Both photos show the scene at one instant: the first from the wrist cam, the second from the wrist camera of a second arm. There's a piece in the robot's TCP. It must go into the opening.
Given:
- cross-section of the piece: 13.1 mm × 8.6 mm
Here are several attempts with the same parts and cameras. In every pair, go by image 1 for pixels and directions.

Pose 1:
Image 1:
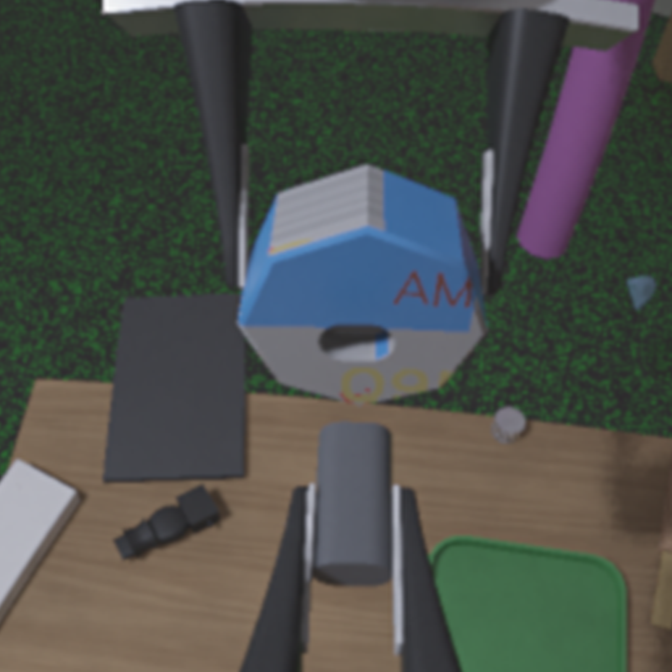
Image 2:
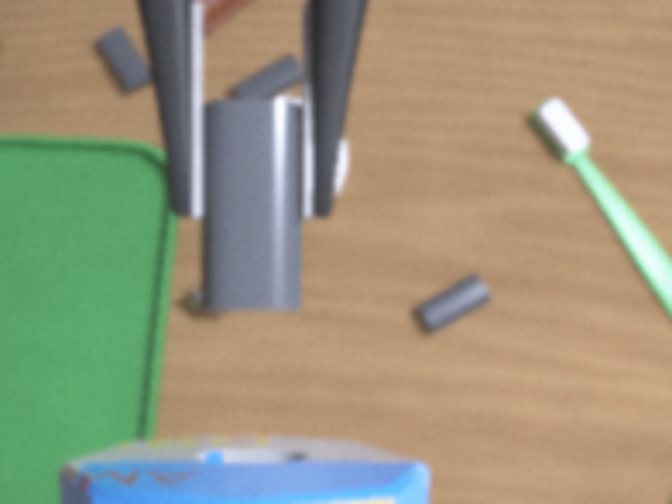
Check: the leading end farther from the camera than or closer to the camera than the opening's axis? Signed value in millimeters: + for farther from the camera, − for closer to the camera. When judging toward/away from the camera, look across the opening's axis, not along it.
5
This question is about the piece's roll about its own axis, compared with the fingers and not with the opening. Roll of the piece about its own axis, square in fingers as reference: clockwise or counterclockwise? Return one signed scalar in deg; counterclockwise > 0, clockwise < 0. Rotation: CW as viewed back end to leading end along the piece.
0
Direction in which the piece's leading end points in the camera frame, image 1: [0.01, -0.86, 0.51]

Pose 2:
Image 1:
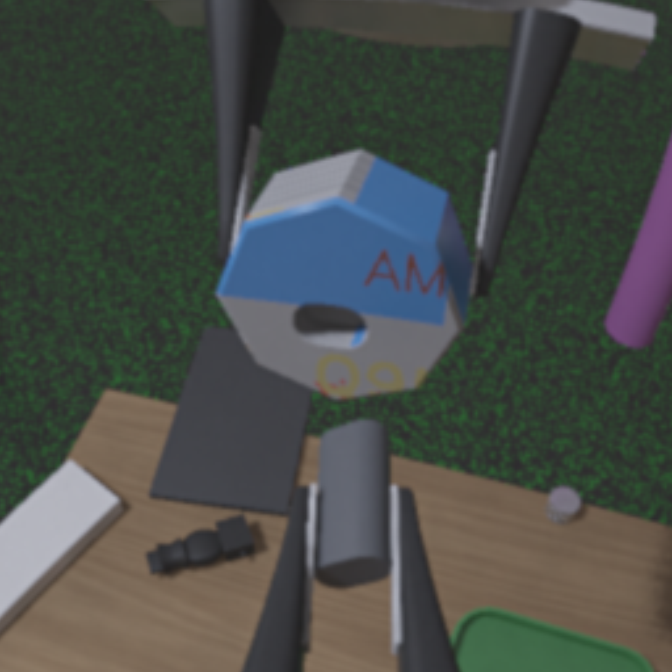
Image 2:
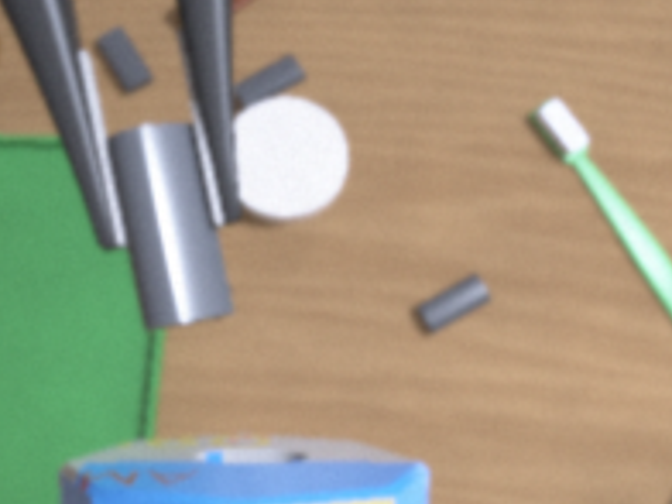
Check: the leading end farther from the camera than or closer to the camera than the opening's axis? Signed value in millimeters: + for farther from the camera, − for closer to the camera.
9
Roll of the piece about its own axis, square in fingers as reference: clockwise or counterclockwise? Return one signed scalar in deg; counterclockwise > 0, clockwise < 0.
29
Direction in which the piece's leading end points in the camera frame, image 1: [0.01, -0.83, 0.55]

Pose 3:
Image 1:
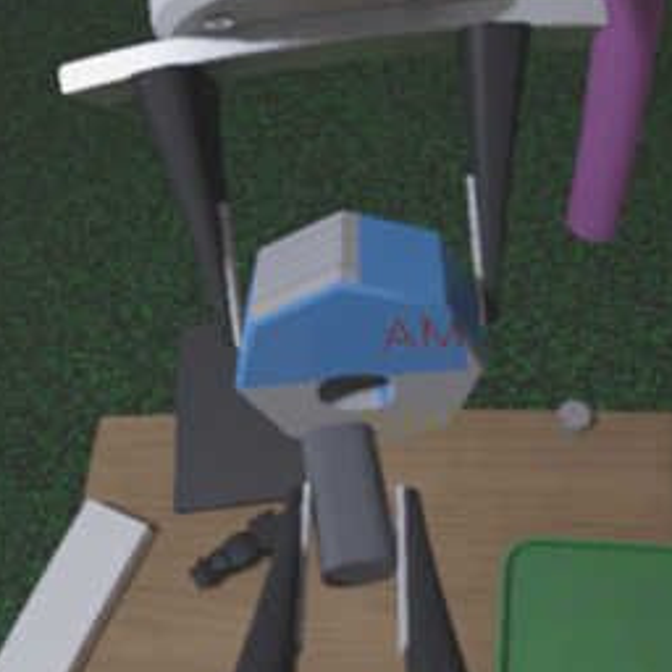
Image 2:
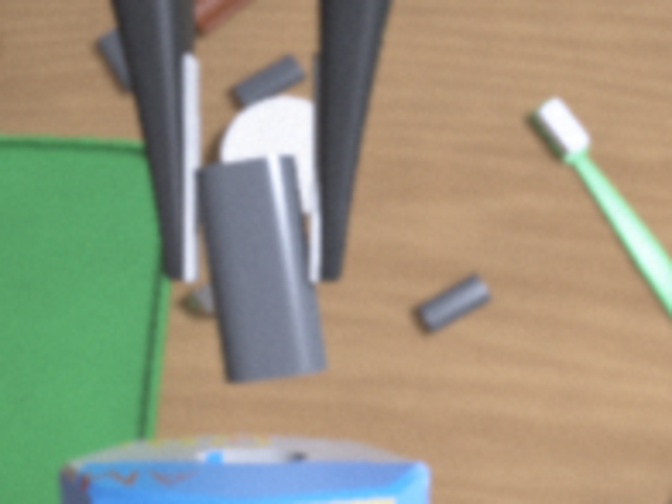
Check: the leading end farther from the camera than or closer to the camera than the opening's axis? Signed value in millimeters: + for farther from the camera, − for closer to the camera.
0
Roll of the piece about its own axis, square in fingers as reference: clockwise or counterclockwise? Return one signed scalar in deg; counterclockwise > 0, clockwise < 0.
4
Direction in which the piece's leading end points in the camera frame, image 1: [-0.15, -0.84, 0.52]

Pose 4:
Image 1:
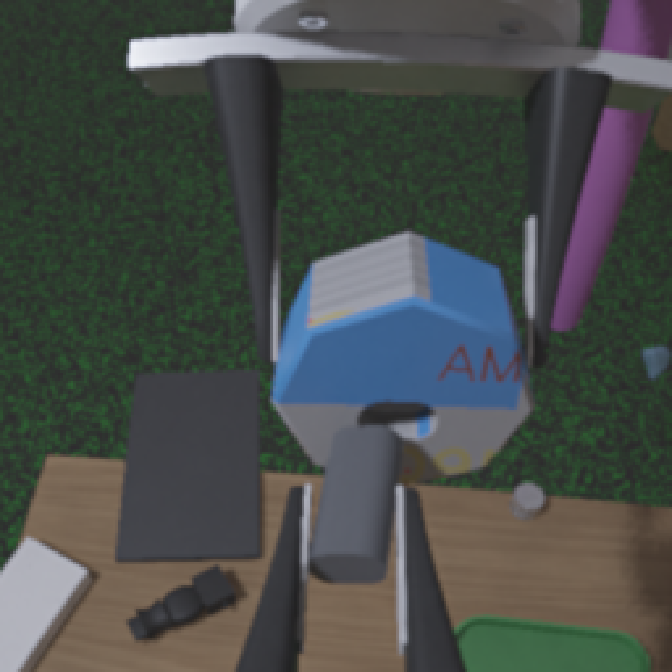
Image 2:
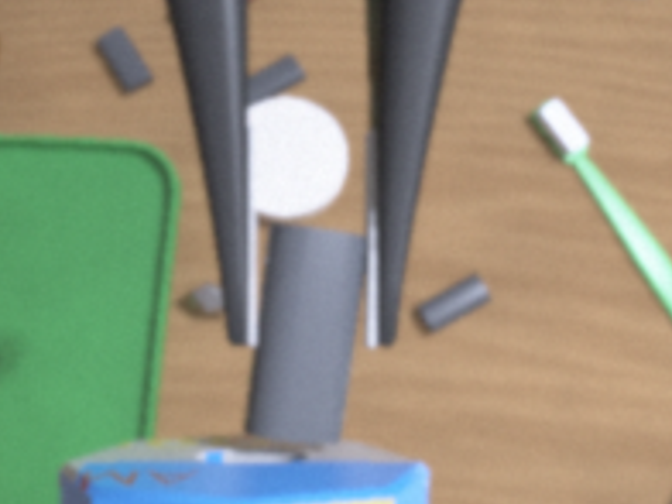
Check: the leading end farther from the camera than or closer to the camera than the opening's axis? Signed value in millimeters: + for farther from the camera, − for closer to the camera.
3
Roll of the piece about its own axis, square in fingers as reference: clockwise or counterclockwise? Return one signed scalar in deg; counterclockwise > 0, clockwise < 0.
12
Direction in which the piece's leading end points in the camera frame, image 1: [0.13, -0.79, 0.60]

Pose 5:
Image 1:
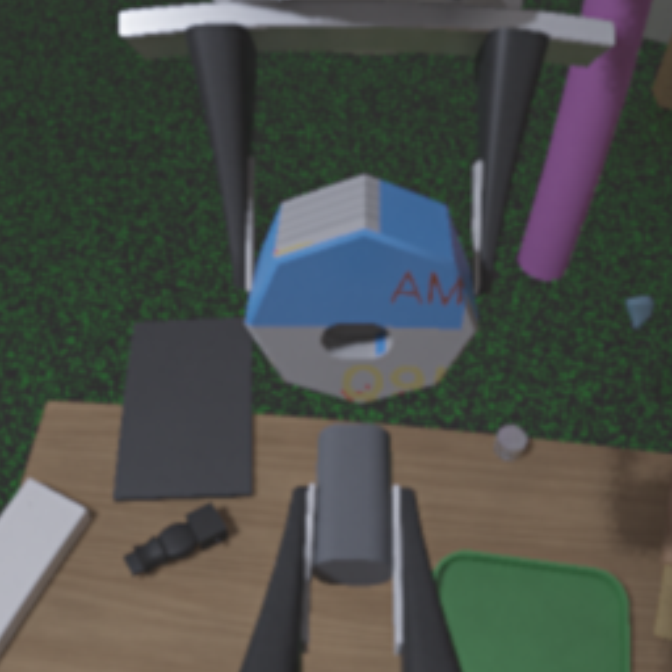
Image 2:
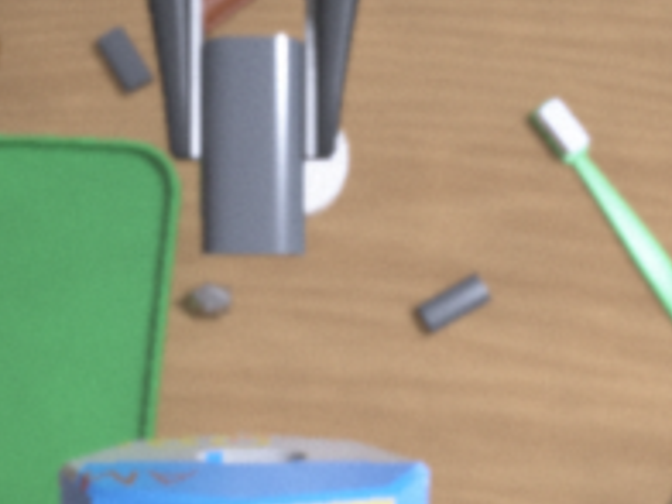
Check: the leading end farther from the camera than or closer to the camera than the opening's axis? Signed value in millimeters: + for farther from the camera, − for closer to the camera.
0
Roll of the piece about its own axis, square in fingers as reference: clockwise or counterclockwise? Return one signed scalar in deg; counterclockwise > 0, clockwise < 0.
0
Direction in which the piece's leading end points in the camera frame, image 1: [0.01, -0.83, 0.55]

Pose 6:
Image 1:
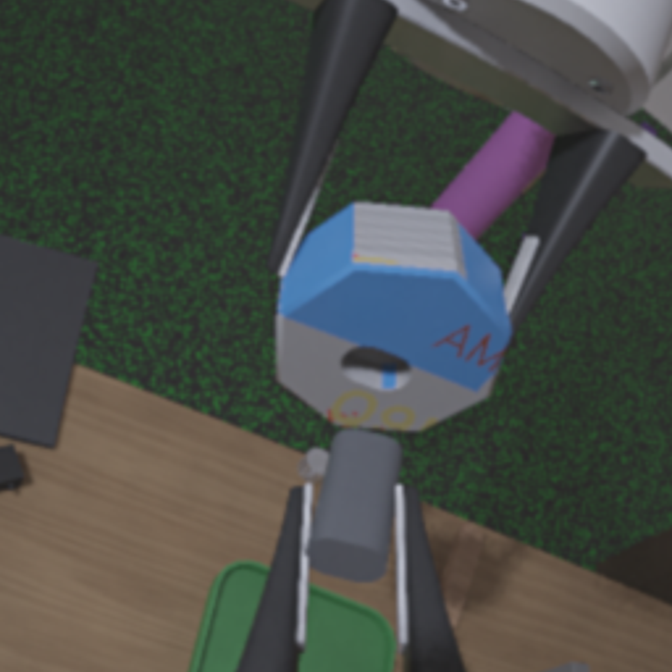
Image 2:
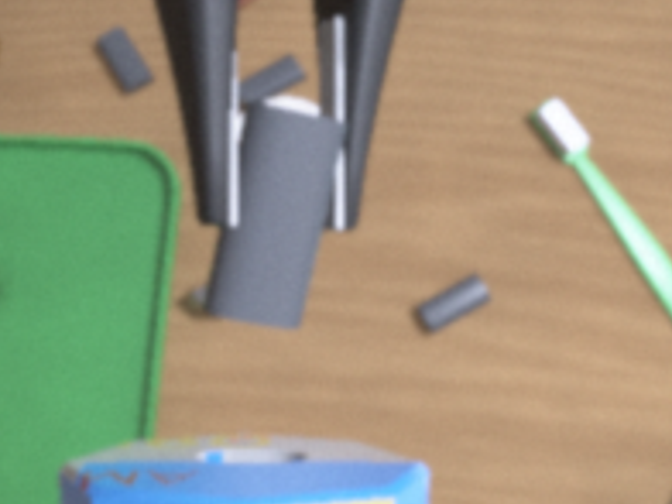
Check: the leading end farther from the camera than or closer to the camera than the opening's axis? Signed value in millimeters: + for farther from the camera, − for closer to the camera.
3
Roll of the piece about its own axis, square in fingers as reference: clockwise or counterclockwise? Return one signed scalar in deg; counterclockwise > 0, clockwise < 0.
-11
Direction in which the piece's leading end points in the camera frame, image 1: [0.13, -0.69, 0.71]
